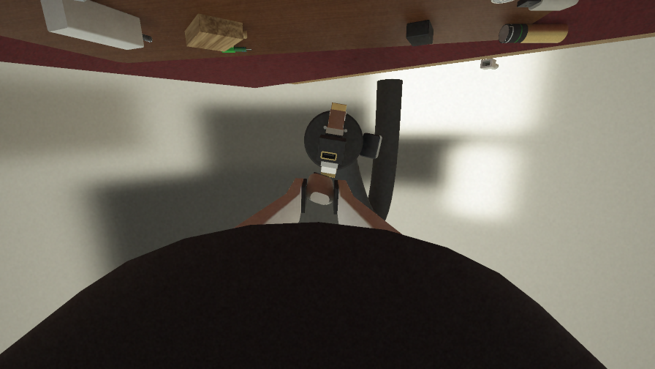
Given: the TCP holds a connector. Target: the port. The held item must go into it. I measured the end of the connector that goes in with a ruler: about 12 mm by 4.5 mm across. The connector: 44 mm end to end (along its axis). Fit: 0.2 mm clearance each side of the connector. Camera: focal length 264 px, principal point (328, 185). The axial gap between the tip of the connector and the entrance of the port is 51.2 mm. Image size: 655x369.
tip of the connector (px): (320, 177)
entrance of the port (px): (328, 156)
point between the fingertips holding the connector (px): (320, 191)
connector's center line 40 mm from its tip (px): (319, 195)
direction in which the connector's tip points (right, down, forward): [-0.01, -0.31, 0.95]
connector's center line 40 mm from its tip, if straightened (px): (315, 198)
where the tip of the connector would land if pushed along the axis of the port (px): (325, 159)

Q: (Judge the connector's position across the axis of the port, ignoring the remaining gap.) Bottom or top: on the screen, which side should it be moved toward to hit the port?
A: top

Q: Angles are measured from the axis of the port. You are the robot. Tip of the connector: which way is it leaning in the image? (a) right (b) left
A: b

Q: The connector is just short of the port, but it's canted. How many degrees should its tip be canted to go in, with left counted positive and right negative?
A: -3.9°

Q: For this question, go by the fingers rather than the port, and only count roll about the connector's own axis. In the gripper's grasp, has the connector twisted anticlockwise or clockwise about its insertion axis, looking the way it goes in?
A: Clockwise
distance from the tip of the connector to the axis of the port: 4.4 mm
